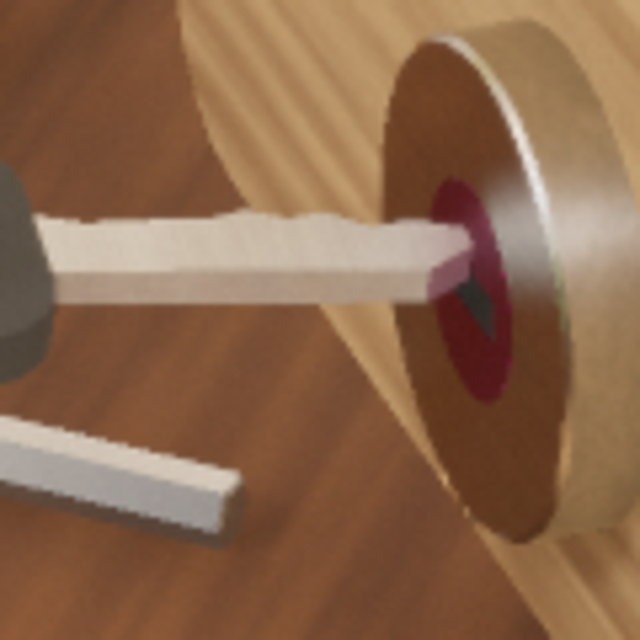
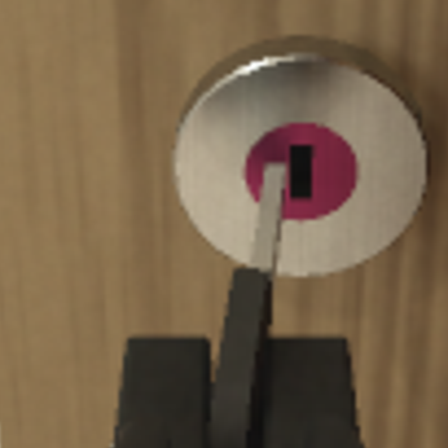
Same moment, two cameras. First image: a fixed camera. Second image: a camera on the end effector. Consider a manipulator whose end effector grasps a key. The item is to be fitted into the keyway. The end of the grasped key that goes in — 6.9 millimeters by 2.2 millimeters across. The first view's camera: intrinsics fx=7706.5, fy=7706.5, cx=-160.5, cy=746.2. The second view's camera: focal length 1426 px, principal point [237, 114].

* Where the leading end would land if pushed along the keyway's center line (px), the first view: [473, 252]
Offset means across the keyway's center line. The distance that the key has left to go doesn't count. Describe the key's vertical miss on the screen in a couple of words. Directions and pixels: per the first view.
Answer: Too far up
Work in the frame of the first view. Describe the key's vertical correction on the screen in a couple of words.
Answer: Move it down
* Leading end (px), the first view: [466, 253]
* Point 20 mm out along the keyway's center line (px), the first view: [133, 350]
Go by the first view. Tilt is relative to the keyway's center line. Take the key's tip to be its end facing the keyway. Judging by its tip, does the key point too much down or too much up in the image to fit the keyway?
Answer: down
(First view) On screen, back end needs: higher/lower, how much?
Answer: Lower, 9°
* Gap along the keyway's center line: 0 mm
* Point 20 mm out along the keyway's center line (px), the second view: [305, 273]
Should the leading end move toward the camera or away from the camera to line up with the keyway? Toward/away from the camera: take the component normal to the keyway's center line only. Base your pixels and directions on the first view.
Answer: Away
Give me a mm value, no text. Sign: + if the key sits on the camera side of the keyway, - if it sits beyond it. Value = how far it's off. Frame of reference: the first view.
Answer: 2
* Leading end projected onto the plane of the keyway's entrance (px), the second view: [277, 170]
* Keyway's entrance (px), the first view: [470, 290]
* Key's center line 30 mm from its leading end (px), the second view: [249, 368]
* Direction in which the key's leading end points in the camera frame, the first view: [0.98, -0.02, 0.17]
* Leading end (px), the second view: [277, 172]
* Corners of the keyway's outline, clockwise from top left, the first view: [447, 239], [494, 303], [493, 342], [446, 277]
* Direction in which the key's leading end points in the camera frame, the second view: [0.11, -0.60, 0.80]
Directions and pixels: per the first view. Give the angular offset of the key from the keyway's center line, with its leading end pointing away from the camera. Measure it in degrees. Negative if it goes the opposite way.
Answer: -4
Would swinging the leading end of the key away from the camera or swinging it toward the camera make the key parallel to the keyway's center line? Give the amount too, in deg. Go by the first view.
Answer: Away, 4°
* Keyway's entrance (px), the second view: [301, 172]
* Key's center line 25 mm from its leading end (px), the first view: [27, 256]
